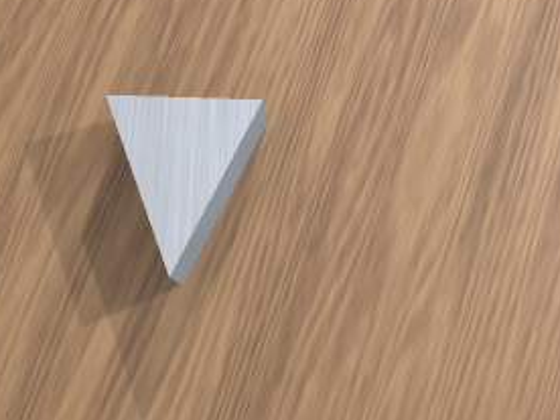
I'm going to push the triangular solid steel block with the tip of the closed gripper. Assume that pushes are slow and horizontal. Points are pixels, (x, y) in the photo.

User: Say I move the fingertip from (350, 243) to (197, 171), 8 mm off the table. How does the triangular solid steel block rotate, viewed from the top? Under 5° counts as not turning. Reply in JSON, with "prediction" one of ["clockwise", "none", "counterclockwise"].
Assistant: {"prediction": "none"}

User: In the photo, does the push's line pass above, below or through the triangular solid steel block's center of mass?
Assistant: Through it

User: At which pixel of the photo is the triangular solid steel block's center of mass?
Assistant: (185, 164)

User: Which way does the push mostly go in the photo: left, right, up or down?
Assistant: left
